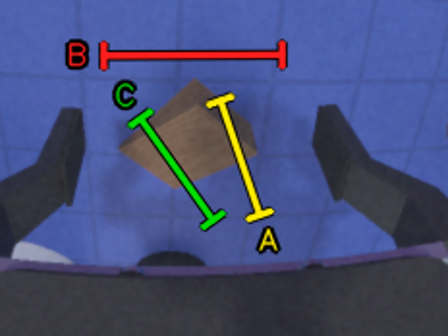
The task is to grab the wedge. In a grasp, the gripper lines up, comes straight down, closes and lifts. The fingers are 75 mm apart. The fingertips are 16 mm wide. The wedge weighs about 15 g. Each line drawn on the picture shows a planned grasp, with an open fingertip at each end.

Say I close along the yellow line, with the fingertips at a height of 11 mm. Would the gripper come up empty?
Yes
